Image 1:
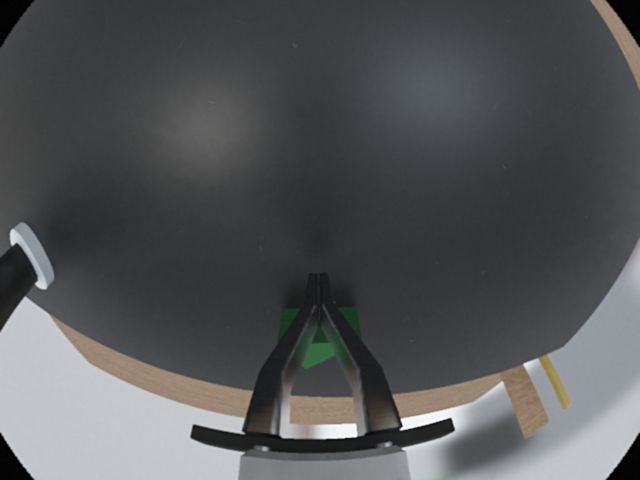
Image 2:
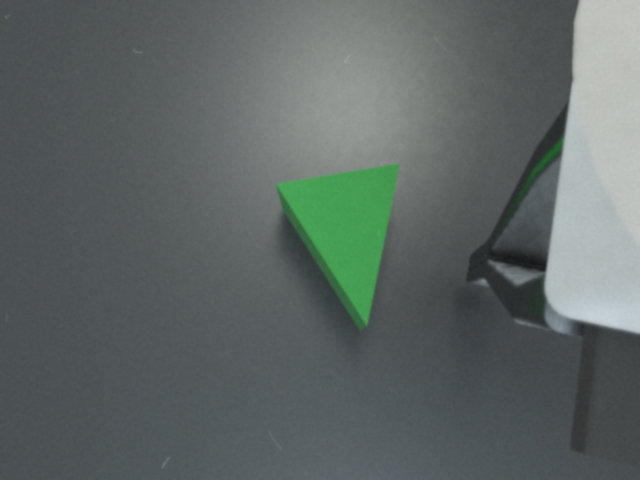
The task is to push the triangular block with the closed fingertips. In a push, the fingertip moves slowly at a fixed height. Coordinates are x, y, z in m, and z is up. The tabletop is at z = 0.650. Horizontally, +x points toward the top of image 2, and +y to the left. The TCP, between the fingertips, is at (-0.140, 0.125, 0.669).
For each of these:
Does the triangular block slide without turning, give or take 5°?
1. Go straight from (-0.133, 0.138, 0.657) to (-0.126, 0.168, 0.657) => Yes
